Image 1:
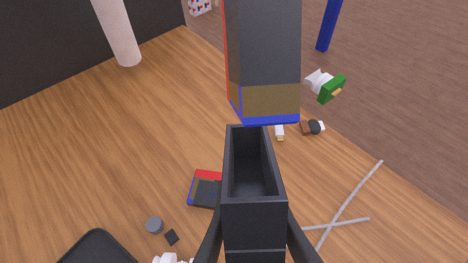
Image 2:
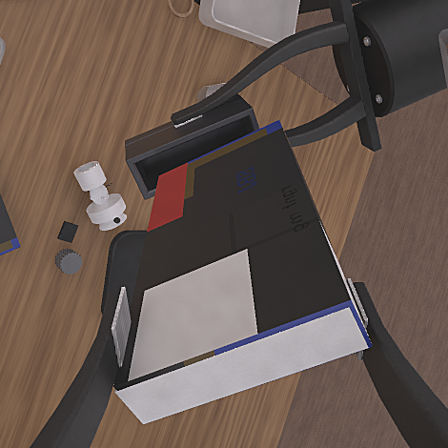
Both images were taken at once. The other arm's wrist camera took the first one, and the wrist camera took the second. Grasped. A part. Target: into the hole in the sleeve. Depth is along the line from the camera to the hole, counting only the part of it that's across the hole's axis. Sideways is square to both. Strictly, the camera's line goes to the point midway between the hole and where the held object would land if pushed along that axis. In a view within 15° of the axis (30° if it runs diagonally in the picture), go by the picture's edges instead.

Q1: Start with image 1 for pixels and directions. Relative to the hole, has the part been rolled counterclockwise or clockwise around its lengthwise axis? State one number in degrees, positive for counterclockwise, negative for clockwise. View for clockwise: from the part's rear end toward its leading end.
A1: 7

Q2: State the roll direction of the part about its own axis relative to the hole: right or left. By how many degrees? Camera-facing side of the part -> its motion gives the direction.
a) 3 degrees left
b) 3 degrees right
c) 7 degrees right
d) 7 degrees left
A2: c

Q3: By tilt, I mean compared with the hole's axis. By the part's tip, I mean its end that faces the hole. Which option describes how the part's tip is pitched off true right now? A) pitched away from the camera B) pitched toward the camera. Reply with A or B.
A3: B

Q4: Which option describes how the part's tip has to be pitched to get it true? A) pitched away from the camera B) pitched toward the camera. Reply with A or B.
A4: A
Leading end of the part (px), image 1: (252, 108)

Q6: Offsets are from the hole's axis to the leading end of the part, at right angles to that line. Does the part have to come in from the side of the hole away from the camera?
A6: No

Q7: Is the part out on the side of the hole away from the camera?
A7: No
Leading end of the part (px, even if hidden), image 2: (224, 161)
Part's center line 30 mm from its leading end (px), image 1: (249, 29)
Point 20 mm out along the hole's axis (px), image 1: (247, 113)
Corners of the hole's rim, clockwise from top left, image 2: (134, 164), (248, 116), (258, 146), (148, 192)

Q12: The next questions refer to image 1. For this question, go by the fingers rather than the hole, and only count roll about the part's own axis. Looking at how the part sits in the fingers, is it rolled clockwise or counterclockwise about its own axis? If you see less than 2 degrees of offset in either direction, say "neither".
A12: Counterclockwise
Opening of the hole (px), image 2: (197, 155)
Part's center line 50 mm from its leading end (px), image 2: (228, 215)
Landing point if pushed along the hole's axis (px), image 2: (214, 144)
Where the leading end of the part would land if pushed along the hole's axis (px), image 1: (253, 163)
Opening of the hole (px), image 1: (248, 151)
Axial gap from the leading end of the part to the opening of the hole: 26 mm
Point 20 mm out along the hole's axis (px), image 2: (203, 168)
